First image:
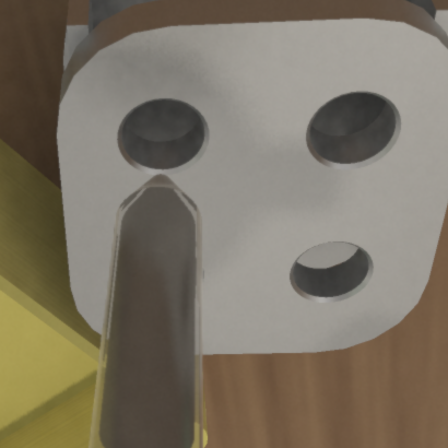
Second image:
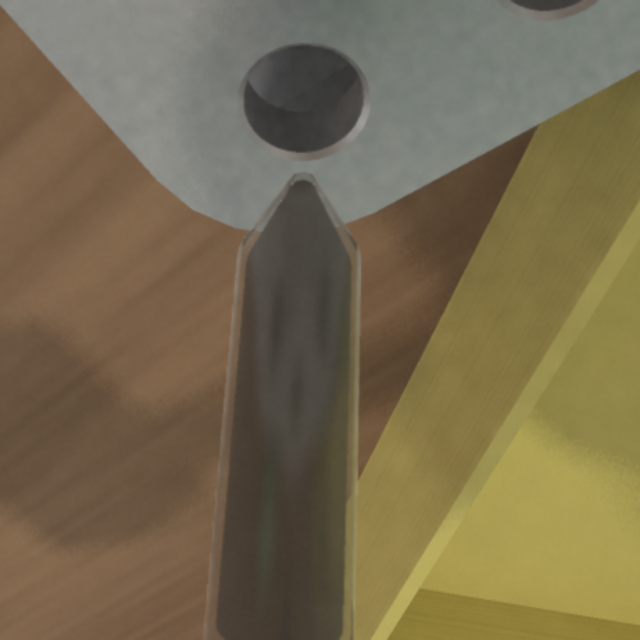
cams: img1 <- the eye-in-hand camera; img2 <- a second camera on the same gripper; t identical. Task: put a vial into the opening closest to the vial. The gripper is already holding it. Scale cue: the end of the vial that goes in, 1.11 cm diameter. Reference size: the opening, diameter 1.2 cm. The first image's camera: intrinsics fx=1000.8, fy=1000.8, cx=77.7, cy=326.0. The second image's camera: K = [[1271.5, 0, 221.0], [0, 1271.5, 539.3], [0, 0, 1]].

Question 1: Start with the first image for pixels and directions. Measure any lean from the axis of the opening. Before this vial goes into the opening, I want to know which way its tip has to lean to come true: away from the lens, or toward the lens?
Toward the lens
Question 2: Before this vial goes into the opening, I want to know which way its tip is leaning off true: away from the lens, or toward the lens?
Away from the lens
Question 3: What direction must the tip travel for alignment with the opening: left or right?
Right
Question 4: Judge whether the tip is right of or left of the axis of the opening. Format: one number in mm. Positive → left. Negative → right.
1
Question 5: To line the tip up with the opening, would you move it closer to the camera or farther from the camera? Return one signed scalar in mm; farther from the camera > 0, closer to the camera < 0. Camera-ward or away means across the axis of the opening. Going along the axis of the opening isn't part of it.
1
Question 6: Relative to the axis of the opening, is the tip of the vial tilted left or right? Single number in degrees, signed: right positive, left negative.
2.9
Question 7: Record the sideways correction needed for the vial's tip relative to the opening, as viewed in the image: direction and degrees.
Left, 2.9°
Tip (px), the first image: [160, 182]
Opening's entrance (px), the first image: [163, 138]
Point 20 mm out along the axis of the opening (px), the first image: [167, 226]
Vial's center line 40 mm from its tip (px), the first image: [149, 384]
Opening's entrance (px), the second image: [303, 104]
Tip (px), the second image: [303, 183]
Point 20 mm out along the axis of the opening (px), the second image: [306, 233]
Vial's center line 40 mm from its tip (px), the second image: [283, 544]
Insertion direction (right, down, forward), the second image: [0.03, -0.79, 0.62]
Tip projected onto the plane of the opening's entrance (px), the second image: [301, 112]
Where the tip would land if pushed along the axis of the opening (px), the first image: [158, 134]
